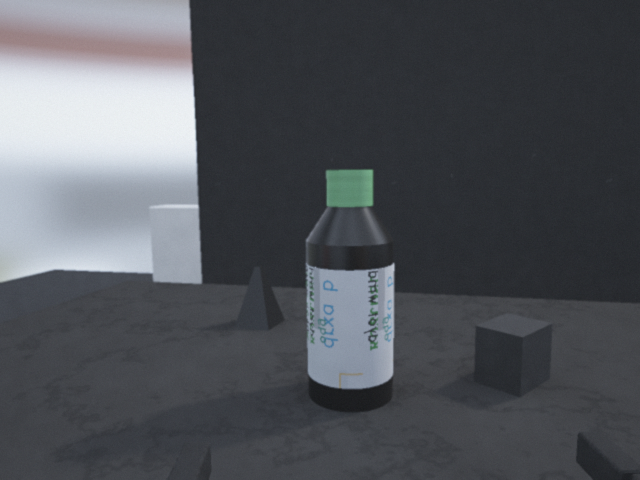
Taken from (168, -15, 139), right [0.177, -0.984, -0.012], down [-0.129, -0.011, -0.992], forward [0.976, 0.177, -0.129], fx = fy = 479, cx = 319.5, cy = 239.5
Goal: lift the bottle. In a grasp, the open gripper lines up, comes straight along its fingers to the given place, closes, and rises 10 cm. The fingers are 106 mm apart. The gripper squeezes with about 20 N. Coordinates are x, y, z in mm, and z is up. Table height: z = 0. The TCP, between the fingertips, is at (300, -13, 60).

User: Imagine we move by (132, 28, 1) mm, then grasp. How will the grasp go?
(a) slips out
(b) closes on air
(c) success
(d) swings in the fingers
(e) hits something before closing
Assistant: b
